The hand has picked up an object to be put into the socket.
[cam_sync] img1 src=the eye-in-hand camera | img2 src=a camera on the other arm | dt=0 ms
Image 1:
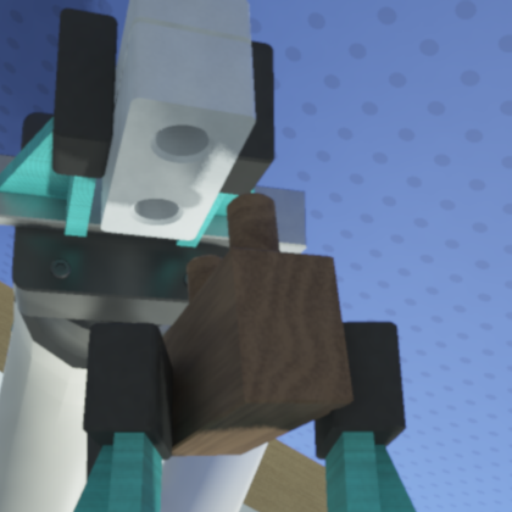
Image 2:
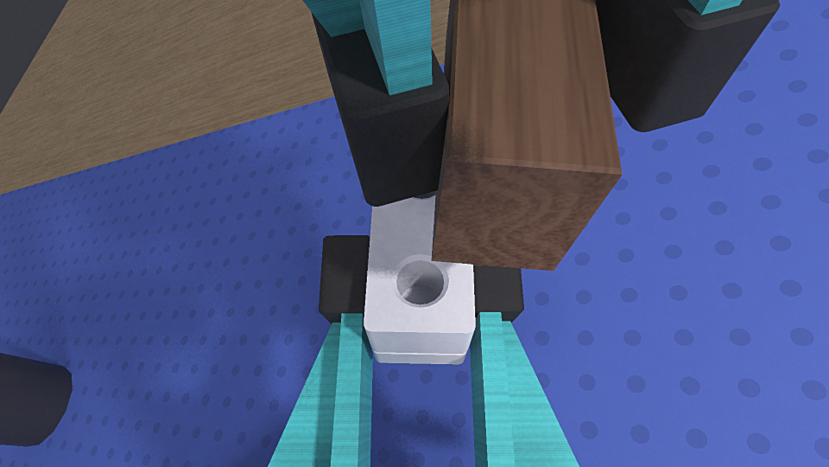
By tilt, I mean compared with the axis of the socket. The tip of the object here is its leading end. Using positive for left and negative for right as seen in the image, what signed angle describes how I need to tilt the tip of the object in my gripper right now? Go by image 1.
-2°
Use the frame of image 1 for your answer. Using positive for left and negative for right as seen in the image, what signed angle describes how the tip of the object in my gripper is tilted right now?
2°
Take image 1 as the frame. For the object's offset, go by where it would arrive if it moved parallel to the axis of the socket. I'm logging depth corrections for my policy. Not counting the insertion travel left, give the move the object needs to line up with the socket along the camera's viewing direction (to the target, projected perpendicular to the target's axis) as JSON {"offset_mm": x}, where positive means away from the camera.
{"offset_mm": -1}
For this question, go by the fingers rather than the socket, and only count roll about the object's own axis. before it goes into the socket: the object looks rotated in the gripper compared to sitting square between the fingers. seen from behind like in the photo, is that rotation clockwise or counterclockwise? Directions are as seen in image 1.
clockwise
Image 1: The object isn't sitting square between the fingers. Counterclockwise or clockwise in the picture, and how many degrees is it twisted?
Clockwise, 21°
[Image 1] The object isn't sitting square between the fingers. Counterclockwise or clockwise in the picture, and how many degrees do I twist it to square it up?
Counterclockwise, 21°
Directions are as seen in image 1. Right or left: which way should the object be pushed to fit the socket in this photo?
It should be pushed to the left.
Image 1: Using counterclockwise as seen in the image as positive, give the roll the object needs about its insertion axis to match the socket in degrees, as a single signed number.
3
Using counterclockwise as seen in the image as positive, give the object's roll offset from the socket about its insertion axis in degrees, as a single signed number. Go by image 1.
-3
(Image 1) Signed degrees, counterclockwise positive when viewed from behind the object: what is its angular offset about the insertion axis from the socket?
-3
